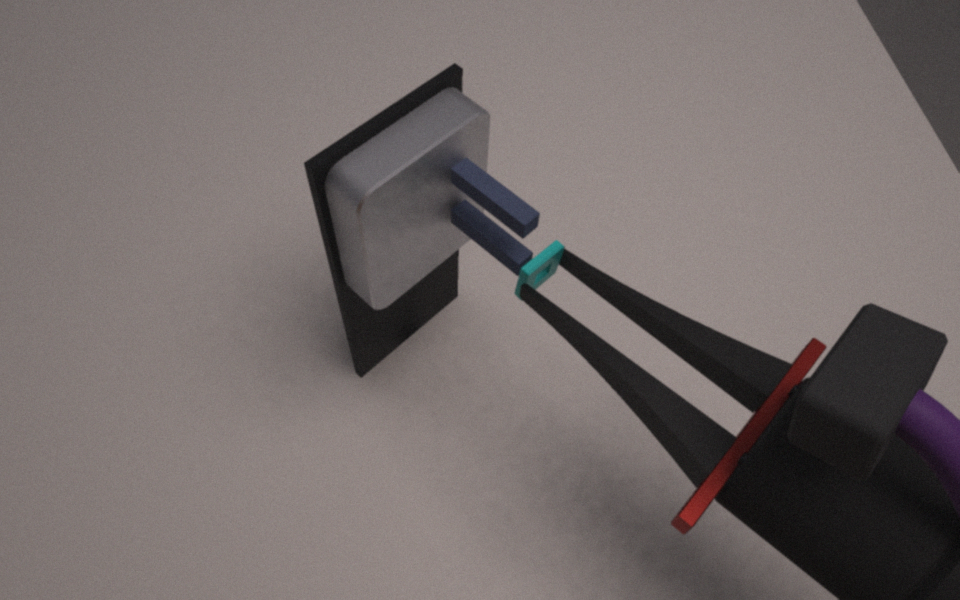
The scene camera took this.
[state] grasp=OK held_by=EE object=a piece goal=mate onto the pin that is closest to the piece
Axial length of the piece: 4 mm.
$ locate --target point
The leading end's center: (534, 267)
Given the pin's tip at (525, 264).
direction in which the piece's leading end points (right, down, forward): [-0.69, -0.66, 0.29]
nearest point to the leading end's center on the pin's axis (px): (533, 271)
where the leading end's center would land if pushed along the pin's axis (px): (526, 260)
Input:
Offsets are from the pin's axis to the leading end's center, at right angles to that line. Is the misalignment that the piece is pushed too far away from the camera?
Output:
No
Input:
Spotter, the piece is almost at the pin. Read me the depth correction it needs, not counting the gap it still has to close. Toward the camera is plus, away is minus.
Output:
-2.6 mm
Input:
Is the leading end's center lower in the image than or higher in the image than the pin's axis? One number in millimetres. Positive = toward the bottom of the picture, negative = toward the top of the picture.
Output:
-1.6
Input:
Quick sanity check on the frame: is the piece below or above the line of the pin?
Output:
Above
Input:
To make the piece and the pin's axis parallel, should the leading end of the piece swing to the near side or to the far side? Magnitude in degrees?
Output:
2.7° to the far side
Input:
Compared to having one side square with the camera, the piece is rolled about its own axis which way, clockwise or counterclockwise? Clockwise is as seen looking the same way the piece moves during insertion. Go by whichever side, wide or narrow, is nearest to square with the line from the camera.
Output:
clockwise
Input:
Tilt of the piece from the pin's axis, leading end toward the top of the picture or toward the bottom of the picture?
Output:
up
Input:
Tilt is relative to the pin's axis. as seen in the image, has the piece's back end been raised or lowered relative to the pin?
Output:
it's been lowered.
